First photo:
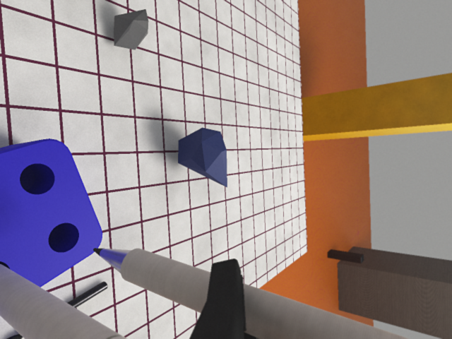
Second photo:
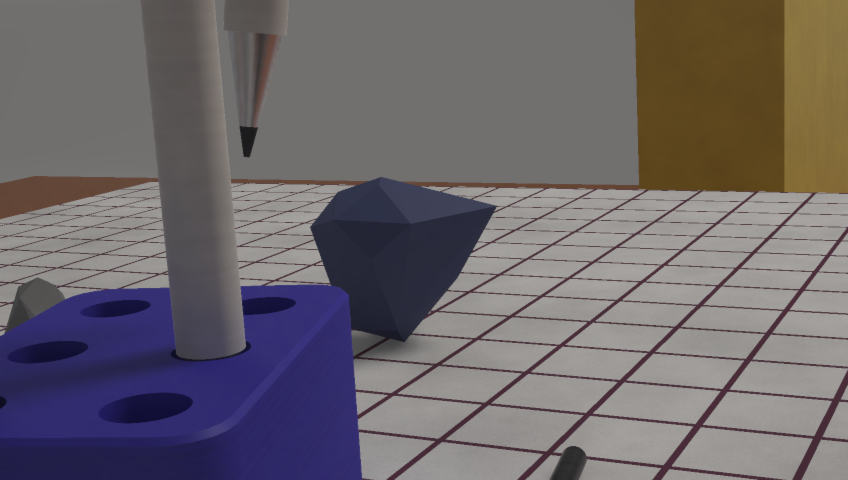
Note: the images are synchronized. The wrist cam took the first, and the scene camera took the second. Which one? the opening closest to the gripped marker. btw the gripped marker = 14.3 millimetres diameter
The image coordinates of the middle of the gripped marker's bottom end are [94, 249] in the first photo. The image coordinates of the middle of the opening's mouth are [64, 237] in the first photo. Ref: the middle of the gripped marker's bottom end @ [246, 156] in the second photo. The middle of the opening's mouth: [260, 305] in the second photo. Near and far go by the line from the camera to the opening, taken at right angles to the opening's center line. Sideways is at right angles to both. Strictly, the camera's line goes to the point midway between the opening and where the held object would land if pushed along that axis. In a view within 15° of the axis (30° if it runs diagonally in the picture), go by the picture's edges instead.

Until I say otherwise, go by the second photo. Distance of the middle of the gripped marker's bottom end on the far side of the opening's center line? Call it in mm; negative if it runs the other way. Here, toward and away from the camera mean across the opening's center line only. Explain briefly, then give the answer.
The second photo: leading end at [246, 156], opening at [260, 305]
The first photo: leading end at [94, 249], opening at [64, 237]
Let g be the gap along the axis, d the offset away from the second photo's camera, and s the offset to the right in the second photo
s ≈ -0.2 mm
In the second photo it looks 34.2 mm out along the axis: 0.97 g + 0.24 d = 34.2
In the first photo it looks 1.3 mm across the axis (down is positive): -0.91 d + 0.42 s = 1.3
Solving: g = 35.6 mm, d = -1.5 mm
=> -1.5
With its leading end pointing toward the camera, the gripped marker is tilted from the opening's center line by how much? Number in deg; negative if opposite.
1
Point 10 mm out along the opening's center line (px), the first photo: [72, 240]
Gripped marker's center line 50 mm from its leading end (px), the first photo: [171, 278]
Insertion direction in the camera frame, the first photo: [-0.79, 0.01, 0.61]
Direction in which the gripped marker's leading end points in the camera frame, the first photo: [-0.85, -0.09, 0.52]
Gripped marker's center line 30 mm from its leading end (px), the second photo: [255, 24]
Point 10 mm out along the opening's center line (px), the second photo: [257, 264]
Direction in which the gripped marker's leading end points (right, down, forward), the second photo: [-0.09, 0.98, 0.15]
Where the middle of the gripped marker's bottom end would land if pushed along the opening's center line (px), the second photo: [260, 307]
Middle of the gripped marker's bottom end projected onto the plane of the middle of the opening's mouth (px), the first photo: [61, 239]
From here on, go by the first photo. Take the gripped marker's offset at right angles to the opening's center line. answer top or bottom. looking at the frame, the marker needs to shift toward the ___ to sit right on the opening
top
